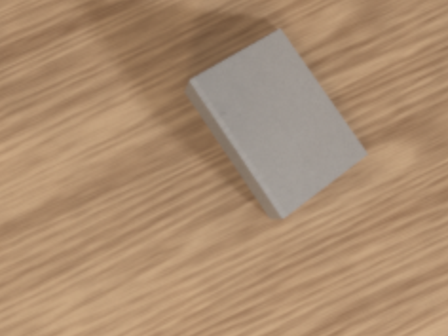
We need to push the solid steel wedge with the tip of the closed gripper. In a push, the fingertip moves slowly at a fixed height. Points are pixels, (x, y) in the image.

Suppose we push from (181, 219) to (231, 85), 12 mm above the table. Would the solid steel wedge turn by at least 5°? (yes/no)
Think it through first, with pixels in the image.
In the image, it goes mostly up.
The center of mass is at (266, 128).
The push's line passes left of the center of mass.
Pushing up, left of the center of mass, turns it clockwise.
Answer: yes
